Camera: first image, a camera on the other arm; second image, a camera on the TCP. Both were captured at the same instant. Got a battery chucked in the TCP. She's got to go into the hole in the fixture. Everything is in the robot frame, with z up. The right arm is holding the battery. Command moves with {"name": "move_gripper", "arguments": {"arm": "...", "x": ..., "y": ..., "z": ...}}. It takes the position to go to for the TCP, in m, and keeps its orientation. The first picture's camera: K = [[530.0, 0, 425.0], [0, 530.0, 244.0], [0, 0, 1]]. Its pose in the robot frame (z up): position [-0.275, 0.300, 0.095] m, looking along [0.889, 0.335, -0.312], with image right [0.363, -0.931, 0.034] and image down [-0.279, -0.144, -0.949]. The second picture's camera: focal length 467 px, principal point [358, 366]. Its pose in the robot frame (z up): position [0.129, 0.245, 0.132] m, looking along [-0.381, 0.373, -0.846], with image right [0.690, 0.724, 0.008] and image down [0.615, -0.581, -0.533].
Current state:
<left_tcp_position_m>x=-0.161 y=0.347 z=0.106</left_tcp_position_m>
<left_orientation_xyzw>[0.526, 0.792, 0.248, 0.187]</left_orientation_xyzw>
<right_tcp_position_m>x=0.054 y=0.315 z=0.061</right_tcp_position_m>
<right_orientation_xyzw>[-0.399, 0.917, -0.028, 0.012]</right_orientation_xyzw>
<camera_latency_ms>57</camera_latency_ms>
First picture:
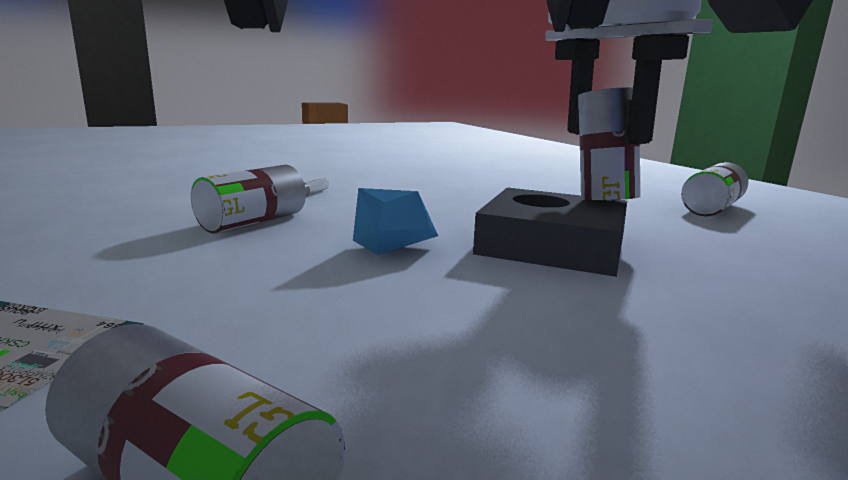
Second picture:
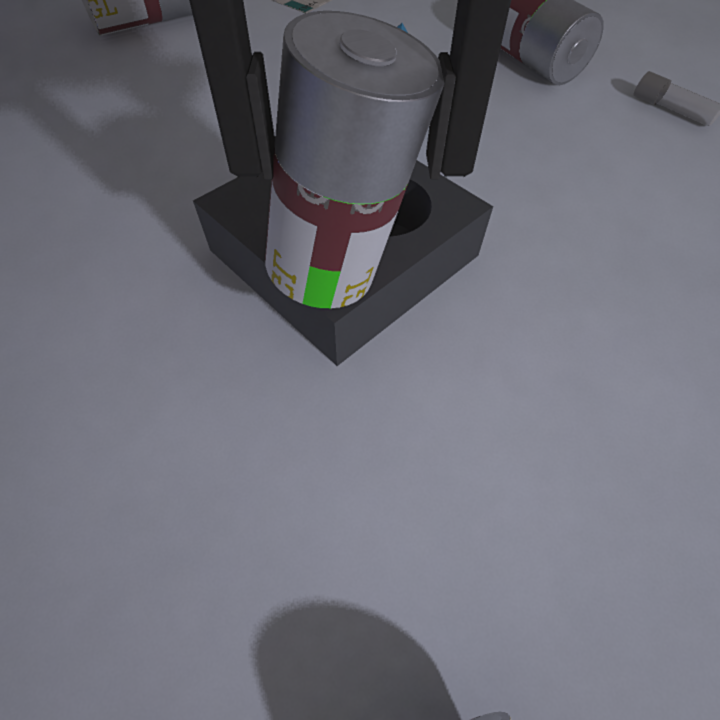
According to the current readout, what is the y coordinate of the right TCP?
0.315

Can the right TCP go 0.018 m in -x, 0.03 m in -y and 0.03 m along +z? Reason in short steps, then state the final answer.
Now at x=0.054 y=0.315 z=0.061
Move by x=-0.018 y=-0.030 z=0.030
x: 0.054 - 0.018 = 0.036
y: 0.315 - 0.030 = 0.285
z: 0.061 + 0.030 = 0.091
=> {"name": "move_gripper", "arguments": {"arm": "right", "x": 0.036, "y": 0.285, "z": 0.091}}
